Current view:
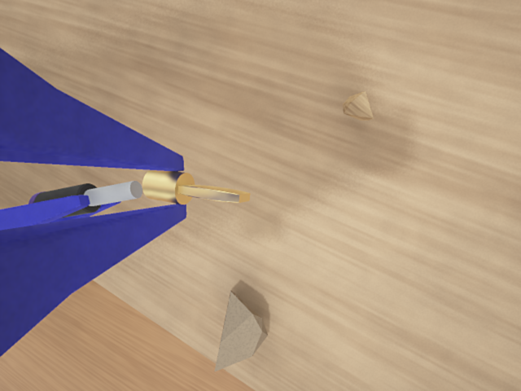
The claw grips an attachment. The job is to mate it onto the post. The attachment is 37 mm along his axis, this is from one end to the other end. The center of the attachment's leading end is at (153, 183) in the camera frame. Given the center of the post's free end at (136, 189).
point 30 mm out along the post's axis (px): (205, 176)
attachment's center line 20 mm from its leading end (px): (199, 190)
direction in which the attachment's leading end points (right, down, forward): [-0.92, -0.13, 0.38]
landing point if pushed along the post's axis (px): (129, 188)
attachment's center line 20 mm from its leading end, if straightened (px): (201, 174)
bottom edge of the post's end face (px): (138, 198)
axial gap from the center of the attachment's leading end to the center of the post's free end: 10.4 mm
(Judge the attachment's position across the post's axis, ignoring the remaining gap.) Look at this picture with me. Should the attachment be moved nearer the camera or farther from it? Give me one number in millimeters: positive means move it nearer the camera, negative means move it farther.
-3.4 mm
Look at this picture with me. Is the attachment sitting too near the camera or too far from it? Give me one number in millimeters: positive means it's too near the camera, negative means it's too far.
+3.4 mm
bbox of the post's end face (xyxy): [130, 180, 142, 198]
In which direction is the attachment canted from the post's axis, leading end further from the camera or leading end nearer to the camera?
further
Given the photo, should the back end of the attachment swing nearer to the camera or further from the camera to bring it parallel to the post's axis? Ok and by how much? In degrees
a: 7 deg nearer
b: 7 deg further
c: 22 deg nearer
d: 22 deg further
b
